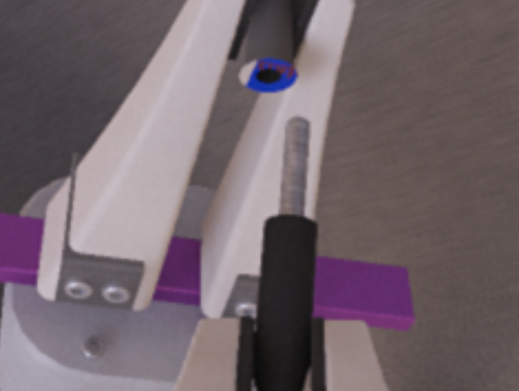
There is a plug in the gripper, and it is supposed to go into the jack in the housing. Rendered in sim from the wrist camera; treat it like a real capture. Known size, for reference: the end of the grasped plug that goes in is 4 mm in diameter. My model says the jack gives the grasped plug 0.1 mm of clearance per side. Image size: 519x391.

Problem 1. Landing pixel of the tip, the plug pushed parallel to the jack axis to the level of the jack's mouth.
(298, 86)

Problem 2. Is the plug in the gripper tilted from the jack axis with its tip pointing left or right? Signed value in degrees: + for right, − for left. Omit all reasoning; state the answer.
4

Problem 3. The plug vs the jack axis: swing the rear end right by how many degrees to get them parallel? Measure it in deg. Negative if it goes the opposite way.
4

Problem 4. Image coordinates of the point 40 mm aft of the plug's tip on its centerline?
(280, 366)

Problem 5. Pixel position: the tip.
(298, 120)

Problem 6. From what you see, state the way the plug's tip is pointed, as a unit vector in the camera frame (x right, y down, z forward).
[0.10, -0.92, 0.39]

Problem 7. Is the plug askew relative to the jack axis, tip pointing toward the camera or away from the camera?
Toward

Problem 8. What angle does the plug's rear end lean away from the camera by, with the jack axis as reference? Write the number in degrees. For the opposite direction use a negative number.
4

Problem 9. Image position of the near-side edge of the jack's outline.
(268, 68)

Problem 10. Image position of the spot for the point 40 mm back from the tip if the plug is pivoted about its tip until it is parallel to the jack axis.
(299, 362)

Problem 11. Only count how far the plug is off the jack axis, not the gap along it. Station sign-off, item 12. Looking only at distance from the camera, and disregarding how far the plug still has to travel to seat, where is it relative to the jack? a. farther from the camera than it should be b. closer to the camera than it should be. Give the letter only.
a

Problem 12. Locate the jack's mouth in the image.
(268, 76)

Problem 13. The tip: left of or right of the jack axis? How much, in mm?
Right, 4.8 mm

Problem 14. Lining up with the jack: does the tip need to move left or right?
Left

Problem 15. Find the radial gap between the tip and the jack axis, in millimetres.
5.5 mm
